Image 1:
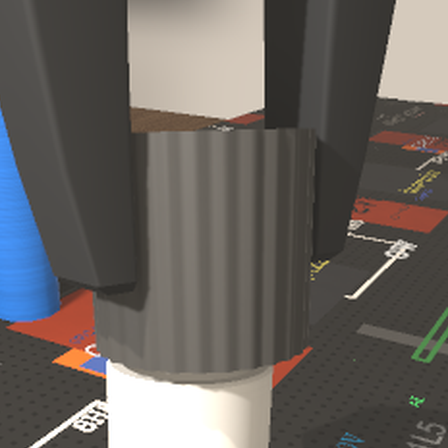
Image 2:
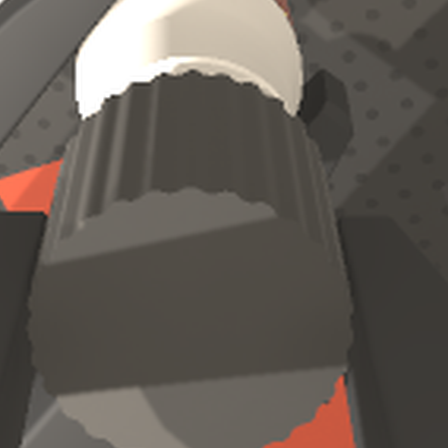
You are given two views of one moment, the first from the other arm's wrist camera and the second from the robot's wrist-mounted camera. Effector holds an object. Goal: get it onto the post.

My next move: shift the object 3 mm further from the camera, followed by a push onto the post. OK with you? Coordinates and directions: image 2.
Not yet. That move goes the wrong way. Shift the object 3 mm nearer to the camera. Then guide it straight on.
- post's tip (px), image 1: (189, 360)
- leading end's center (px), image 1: (201, 342)
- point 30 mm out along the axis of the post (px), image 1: (192, 132)
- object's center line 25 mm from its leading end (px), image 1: (198, 148)
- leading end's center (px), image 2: (191, 196)
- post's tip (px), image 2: (192, 159)
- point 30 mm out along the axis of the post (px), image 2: (199, 312)
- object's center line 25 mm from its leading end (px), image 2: (189, 322)
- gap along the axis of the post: 3 mm
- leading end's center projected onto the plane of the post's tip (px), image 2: (190, 182)
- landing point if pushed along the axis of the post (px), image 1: (201, 364)
